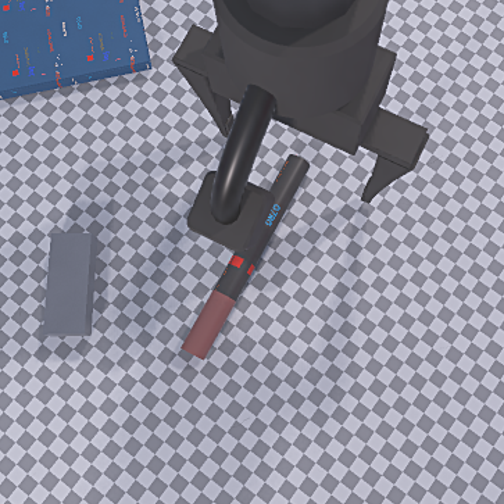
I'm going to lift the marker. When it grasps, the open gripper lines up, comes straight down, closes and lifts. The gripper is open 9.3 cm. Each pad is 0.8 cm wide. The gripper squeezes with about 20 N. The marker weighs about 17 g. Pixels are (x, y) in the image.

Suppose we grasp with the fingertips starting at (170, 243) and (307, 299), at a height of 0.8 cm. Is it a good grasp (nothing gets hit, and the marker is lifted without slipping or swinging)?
Yes
